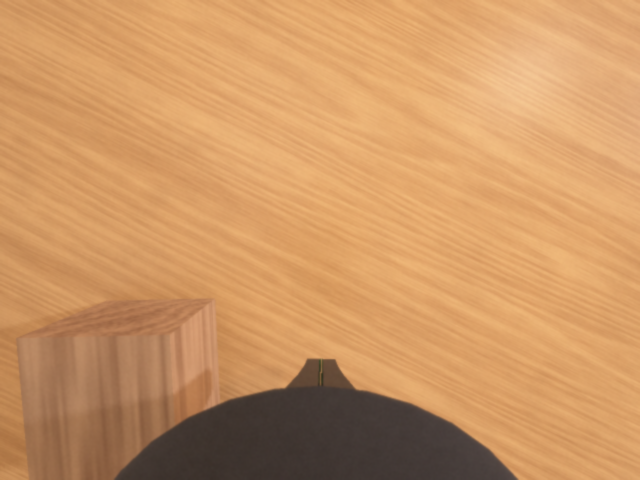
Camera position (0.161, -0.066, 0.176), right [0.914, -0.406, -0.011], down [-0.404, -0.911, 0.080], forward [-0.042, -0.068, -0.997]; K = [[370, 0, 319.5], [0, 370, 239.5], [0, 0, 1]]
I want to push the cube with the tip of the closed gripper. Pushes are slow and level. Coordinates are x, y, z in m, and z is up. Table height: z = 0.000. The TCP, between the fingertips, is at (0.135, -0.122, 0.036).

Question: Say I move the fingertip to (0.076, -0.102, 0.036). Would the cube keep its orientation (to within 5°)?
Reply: Yes

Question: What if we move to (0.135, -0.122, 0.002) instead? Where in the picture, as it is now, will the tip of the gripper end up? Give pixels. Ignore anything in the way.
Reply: (321, 338)

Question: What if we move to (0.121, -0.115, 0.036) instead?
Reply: (280, 367)

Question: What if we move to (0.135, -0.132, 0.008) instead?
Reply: (330, 362)
